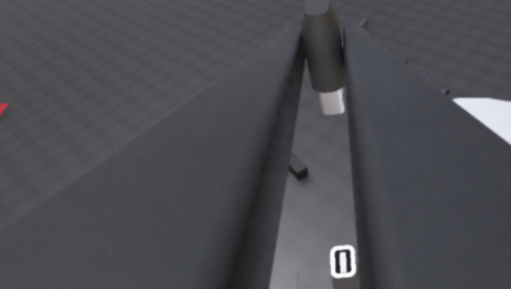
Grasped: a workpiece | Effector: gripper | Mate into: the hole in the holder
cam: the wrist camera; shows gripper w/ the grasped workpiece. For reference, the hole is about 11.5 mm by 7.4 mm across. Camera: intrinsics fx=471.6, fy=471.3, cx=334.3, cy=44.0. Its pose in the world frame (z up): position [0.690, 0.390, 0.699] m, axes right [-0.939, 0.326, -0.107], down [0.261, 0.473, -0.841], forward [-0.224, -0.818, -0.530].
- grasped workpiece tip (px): x=333, y=102
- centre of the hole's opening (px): x=342, y=261
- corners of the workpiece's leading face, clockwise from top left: x=322, y=92, x=343, y=90, x=344, y=113, x=322, y=115
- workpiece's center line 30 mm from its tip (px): x=320, y=25
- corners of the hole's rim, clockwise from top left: x=333, y=249, x=351, y=248, x=352, y=273, x=334, y=274
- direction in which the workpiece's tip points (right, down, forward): [0.12, 0.81, 0.57]
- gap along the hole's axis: 85 mm
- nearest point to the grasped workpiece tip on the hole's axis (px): x=317, y=104
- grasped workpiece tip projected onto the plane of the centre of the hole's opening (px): x=355, y=259
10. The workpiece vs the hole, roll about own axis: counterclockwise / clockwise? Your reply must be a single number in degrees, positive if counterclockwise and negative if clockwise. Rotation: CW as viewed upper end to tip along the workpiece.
-1
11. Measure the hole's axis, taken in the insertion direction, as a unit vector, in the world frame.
[0.00, 0.00, -1.00]
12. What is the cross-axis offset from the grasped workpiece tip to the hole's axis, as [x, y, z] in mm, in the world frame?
[5.0, -1.6, 0.0]
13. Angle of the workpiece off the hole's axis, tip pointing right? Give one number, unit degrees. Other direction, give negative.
1
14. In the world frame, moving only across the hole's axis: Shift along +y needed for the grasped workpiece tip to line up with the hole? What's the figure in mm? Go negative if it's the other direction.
-2
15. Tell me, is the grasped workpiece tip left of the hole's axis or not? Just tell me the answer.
no
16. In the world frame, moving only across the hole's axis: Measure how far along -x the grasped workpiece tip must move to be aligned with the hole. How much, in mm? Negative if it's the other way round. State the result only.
-5
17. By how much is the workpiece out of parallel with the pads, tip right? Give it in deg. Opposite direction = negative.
6
